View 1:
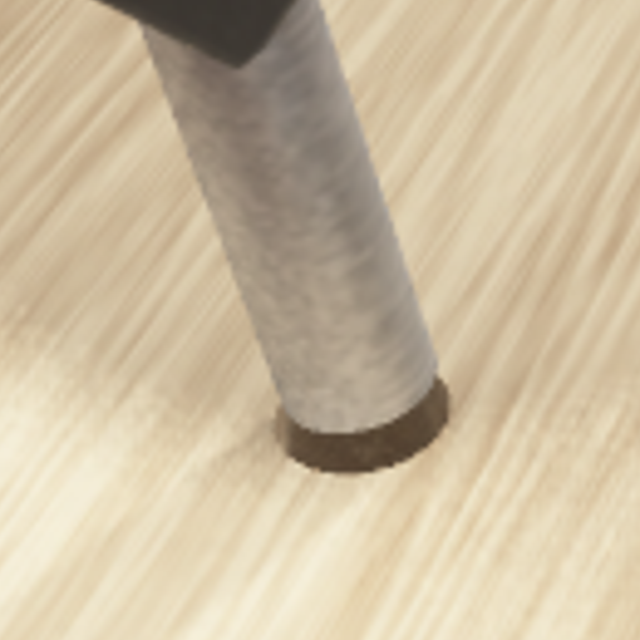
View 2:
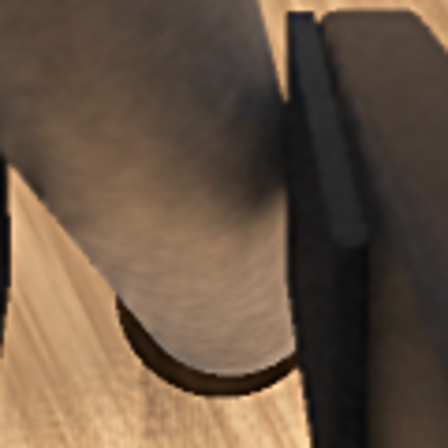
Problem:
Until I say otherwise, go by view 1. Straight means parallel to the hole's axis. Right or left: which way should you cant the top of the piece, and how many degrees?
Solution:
Right, 5 degrees
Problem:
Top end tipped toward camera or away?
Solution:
away
